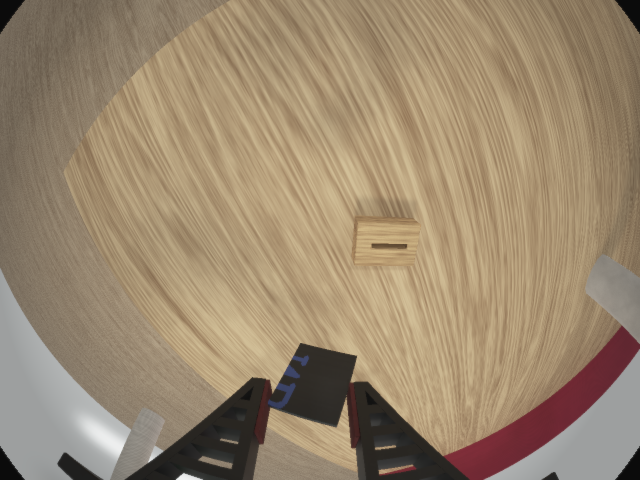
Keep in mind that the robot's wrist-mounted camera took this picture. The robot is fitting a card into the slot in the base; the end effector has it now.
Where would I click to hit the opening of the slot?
[389, 246]
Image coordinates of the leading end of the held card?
[328, 350]
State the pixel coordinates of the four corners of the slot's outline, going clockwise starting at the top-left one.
[371, 243], [407, 244], [406, 249], [371, 248]
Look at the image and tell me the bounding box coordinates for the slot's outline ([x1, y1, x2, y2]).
[371, 243, 407, 249]
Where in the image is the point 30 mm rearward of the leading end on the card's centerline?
[302, 412]
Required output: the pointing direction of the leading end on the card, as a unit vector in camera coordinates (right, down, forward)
[0.30, -0.36, 0.89]
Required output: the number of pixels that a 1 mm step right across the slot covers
1.5
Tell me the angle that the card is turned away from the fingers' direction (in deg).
18 degrees
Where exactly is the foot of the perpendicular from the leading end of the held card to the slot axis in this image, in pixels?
[435, 321]
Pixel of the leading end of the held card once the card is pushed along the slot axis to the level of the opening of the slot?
[325, 264]
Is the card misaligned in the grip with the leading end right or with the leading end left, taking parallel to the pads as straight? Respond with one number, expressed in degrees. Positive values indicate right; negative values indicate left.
17
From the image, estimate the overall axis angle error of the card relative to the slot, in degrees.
17 degrees
